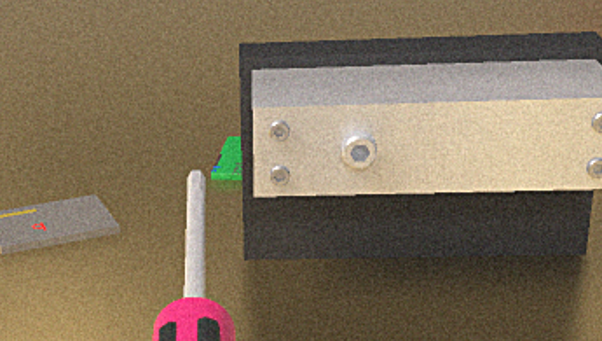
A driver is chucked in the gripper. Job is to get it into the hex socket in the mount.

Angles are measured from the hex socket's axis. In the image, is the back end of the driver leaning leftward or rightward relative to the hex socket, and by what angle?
Rightward, 2°
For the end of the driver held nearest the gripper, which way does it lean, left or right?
right
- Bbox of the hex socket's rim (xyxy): [350, 144, 369, 161]
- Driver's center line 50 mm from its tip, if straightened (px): [183, 289]
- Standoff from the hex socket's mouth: 1.0 cm
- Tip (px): [196, 176]
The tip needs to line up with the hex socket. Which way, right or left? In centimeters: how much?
Right, 3.3 cm
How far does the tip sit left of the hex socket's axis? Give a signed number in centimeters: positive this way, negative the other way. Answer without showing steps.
3.3
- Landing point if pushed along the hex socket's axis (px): [198, 160]
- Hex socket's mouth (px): [360, 153]
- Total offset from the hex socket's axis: 3.4 cm
